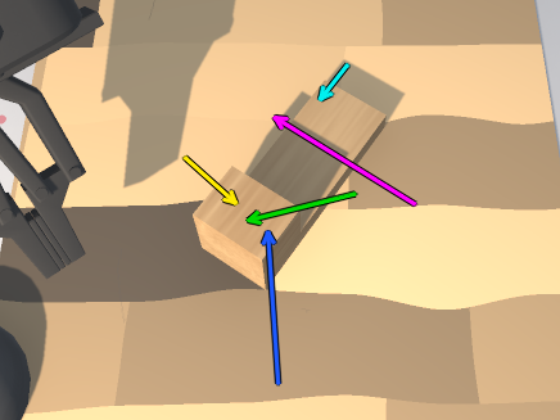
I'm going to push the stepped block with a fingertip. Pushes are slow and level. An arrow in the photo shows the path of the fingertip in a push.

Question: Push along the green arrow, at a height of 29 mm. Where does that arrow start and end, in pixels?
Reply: From [354, 194] to [248, 220]

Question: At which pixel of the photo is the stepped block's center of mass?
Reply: [280, 194]

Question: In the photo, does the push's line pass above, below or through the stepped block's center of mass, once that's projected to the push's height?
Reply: Below it

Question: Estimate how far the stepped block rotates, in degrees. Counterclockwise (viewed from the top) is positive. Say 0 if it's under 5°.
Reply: -21
